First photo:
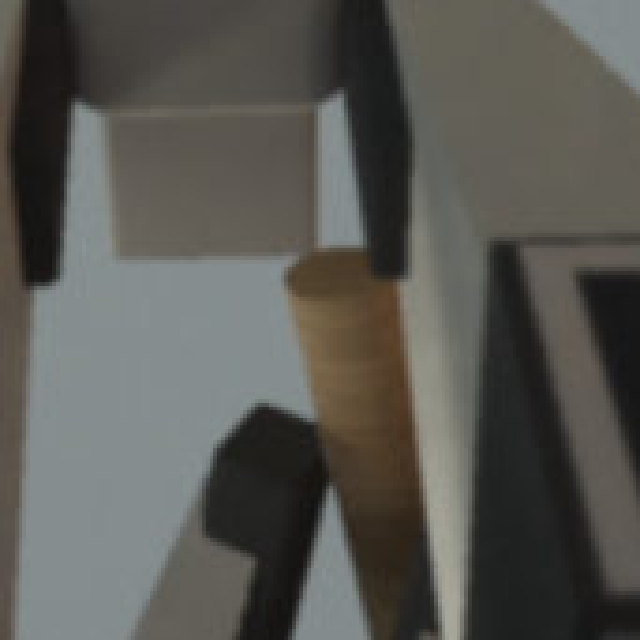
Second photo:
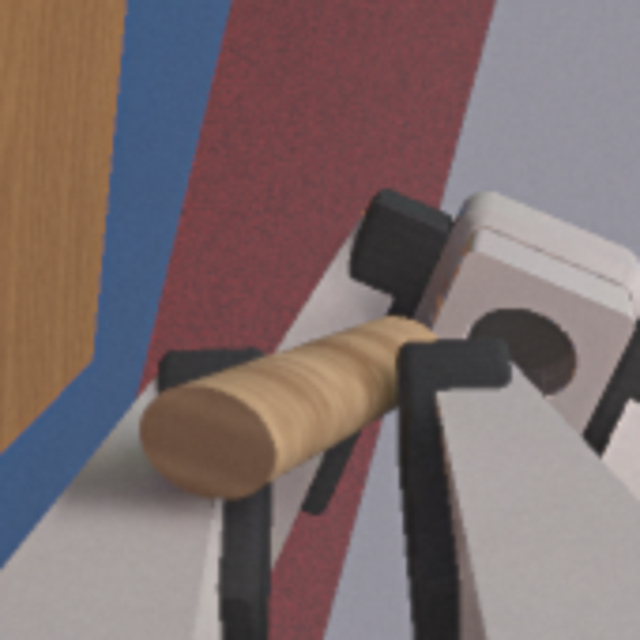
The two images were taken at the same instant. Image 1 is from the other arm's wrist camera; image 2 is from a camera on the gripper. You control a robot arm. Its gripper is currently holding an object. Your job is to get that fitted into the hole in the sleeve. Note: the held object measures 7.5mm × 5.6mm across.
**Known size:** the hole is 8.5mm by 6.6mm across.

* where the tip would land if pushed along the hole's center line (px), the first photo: [338, 229]
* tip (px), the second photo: [399, 355]
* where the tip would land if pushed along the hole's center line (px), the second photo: [403, 345]
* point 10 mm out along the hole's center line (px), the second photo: [518, 384]
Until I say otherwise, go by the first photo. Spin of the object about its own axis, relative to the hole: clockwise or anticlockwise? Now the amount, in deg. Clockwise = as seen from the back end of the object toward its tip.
anticlockwise, 6°
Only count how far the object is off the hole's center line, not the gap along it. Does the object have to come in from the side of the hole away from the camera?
No
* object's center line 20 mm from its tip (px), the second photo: [334, 384]
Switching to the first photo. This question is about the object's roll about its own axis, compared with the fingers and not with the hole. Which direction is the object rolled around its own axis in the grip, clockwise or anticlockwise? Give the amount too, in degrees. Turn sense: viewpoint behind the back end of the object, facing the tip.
clockwise, 20°
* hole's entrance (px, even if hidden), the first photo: [211, 206]
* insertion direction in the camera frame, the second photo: [0.21, -0.28, 0.94]
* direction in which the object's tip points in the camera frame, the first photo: [-0.26, -0.81, -0.52]
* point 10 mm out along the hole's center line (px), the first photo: [216, 322]
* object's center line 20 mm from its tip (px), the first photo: [383, 479]
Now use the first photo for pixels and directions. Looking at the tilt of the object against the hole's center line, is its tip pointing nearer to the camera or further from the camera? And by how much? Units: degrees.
nearer, 4°
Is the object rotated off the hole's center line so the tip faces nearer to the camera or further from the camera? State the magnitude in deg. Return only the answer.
nearer, 4°
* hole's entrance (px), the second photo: [520, 353]
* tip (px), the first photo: [338, 273]
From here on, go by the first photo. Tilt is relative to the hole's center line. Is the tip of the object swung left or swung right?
It's swung left.
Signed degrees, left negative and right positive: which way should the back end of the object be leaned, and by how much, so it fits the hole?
-10°
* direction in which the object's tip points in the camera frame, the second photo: [0.34, -0.16, 0.93]
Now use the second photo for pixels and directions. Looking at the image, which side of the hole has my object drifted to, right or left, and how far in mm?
Left, 9 mm
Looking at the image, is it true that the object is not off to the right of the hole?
Yes
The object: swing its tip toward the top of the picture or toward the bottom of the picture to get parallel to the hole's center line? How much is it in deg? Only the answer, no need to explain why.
up, 7°
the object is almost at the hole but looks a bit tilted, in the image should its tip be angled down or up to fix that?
its tip should be angled up.
